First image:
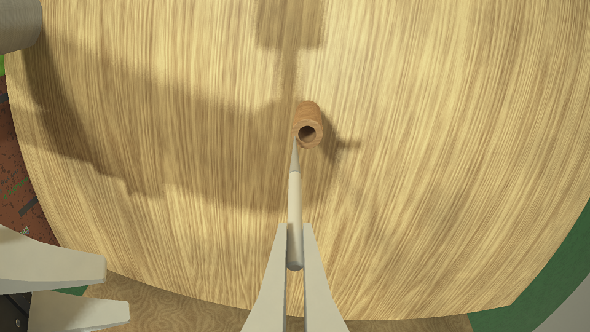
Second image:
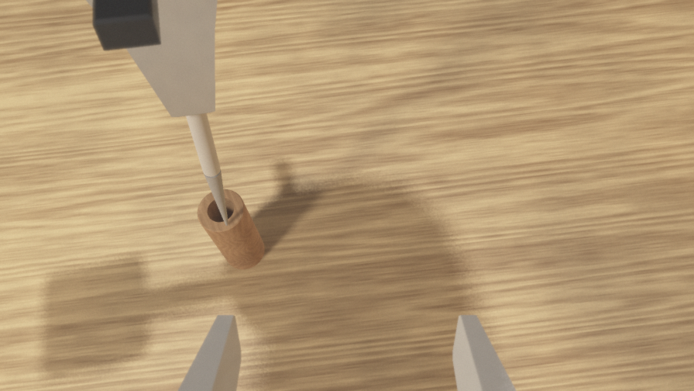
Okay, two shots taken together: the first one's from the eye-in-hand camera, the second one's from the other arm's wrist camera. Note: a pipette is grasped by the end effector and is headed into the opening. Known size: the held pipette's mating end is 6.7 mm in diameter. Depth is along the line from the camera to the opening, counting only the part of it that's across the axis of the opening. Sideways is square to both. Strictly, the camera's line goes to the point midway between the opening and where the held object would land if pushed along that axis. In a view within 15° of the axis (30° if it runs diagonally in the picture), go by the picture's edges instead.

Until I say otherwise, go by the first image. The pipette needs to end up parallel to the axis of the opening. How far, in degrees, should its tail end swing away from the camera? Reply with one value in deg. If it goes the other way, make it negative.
-6
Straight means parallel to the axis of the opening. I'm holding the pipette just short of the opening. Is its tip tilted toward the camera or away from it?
Toward the camera.
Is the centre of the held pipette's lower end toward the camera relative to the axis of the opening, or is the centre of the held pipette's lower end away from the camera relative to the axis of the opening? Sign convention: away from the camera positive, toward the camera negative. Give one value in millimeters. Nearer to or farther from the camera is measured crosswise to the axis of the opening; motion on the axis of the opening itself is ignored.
2.7
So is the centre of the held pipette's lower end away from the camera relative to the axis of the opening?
Yes
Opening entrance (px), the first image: [307, 134]
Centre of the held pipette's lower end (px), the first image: [294, 137]
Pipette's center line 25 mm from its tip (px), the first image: [294, 156]
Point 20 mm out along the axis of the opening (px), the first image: [306, 145]
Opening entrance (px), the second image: [220, 209]
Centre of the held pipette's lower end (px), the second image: [227, 224]
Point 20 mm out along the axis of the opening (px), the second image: [209, 190]
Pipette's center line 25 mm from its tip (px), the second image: [219, 196]
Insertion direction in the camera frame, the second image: [0.04, 0.45, 0.89]
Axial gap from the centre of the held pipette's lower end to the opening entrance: 0.6 mm
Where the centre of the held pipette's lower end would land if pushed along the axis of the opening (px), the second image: [227, 224]
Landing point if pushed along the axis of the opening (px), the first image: [295, 136]
